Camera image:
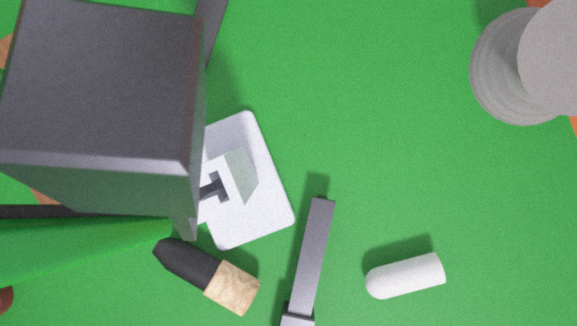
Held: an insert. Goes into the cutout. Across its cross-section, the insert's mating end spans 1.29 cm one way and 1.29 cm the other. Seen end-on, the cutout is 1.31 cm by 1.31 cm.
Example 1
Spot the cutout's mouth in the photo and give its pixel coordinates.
[208, 190]
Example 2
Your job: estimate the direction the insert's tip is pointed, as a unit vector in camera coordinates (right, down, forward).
[-0.18, 0.28, 0.94]
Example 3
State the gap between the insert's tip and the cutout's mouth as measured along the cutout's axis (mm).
35.0
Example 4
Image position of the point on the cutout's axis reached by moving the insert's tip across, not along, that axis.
[184, 209]
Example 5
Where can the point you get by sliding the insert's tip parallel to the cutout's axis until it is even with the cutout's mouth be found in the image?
[203, 198]
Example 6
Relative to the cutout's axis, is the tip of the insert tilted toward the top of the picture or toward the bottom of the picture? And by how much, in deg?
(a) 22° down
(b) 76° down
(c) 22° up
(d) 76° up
a
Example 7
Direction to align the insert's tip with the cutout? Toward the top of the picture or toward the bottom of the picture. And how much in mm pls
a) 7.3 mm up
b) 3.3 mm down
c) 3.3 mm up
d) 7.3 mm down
c
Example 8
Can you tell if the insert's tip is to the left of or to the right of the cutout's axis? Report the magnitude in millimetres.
2.3 mm left
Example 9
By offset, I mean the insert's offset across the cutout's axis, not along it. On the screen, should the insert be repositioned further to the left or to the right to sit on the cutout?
It should be repositioned further to the right.
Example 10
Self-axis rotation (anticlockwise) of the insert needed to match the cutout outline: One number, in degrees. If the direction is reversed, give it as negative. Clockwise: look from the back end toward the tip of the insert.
25
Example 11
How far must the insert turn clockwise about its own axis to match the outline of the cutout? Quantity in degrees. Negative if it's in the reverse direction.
-25
